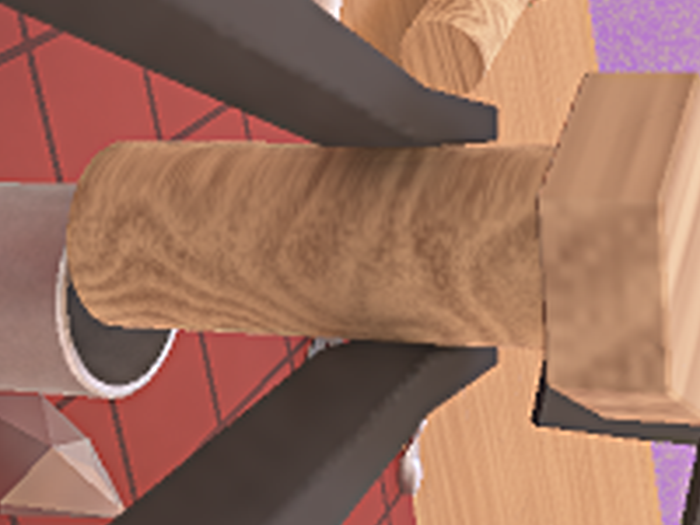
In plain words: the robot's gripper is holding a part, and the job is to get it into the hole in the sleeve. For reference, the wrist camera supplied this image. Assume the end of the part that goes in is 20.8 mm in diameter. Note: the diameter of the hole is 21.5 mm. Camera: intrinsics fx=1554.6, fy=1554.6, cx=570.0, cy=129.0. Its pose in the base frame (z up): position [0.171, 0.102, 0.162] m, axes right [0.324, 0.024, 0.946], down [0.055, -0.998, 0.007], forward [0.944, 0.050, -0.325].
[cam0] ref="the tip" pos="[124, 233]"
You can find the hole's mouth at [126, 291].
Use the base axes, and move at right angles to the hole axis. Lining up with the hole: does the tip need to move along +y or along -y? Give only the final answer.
-y
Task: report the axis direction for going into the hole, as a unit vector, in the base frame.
[0.00, 0.00, -1.00]
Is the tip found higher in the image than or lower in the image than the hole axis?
higher
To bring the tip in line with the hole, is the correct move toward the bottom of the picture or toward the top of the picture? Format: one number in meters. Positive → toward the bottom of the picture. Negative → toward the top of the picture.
0.007
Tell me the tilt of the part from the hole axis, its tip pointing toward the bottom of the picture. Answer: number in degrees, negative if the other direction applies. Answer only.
0
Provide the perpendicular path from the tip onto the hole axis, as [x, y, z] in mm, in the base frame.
[1.0, -6.6, 0.0]
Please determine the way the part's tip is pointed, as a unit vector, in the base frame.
[0.00, 0.00, -1.00]
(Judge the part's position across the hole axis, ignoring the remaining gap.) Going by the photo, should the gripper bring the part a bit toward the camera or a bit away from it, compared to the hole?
A bit away from the camera, 1 mm.
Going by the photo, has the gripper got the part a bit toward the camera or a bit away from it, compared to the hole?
A bit toward the camera, 1 mm.
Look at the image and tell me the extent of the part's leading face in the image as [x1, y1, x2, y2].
[66, 141, 176, 325]
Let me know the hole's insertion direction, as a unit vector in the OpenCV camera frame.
[-0.95, -0.01, 0.32]
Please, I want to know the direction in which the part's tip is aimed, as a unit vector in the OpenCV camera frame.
[-0.95, -0.01, 0.32]
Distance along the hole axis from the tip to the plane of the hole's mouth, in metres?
0.000 m
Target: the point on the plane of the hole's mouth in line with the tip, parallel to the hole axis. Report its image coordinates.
[123, 233]
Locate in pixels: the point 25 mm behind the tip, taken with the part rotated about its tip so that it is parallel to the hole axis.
[322, 239]
